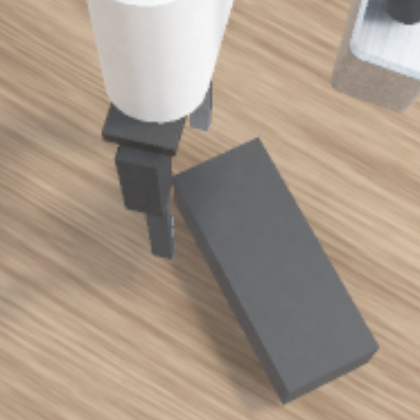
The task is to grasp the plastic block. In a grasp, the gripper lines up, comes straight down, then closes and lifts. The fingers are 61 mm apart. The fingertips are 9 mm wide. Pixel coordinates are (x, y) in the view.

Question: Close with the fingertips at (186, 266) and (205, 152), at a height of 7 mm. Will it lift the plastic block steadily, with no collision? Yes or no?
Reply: No
